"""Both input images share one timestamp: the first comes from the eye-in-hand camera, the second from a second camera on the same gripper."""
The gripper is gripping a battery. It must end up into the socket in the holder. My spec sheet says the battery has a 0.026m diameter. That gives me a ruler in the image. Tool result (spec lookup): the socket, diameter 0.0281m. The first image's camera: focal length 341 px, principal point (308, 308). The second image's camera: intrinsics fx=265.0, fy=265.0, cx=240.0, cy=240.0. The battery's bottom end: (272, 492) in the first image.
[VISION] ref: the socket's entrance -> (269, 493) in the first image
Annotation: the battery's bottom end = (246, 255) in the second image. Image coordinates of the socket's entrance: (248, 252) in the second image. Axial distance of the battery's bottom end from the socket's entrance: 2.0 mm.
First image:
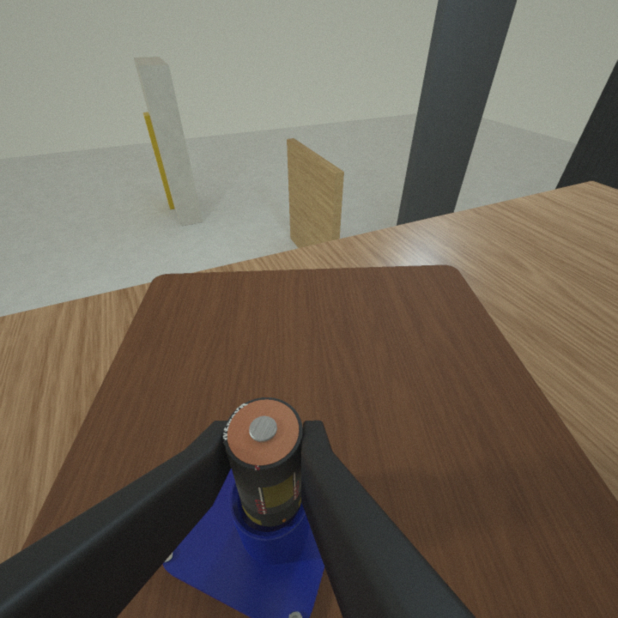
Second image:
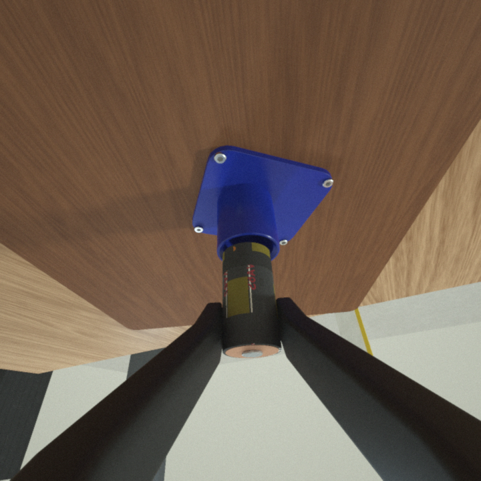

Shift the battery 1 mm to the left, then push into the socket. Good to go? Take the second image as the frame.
No. That move goes the wrong way. Move the battery 1 mm to the right. Then slide it straight in.
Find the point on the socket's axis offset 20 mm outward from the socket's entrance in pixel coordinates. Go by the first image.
(265, 472)
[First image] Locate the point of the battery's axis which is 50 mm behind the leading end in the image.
(263, 429)
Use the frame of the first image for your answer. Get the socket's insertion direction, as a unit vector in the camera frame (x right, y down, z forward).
[0.00, 0.76, 0.66]
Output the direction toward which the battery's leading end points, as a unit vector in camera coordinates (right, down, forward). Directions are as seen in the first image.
[-0.01, 0.76, 0.65]
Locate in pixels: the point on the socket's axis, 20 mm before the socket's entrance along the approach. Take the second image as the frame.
(250, 285)
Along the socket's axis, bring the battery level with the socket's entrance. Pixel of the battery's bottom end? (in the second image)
(246, 252)
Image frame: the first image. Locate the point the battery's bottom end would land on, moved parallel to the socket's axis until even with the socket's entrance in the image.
(272, 494)
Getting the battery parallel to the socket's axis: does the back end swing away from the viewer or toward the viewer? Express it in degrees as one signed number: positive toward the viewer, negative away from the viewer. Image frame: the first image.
0
